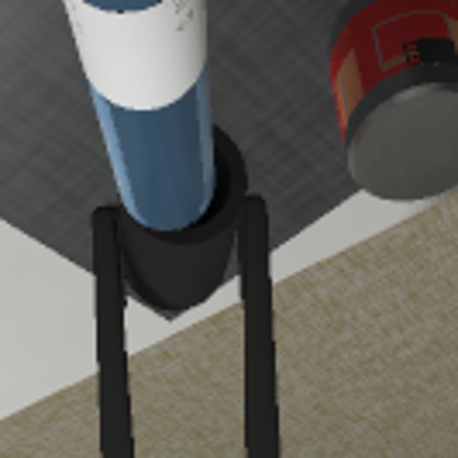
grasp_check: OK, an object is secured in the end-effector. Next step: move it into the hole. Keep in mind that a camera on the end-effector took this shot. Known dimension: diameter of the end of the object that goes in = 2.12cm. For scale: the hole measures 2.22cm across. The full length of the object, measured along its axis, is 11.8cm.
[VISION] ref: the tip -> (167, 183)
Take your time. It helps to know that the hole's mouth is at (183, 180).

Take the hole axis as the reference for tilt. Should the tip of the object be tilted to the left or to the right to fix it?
The tip should be tilted to the left.
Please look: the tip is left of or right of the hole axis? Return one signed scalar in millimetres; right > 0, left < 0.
-3.6
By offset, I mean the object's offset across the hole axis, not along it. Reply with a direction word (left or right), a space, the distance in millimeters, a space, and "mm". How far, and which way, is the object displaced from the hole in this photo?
left 3.6 mm
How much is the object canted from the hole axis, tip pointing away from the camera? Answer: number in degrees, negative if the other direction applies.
0
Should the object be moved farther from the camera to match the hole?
Yes
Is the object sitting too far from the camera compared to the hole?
No
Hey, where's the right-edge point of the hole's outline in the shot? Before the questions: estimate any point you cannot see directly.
(230, 185)
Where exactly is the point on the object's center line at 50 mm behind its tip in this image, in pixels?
(147, 71)
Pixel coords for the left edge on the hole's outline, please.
(135, 175)
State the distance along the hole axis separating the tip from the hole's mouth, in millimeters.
11.4 mm
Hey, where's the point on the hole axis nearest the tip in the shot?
(185, 160)
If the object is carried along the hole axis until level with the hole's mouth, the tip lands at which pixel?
(165, 202)
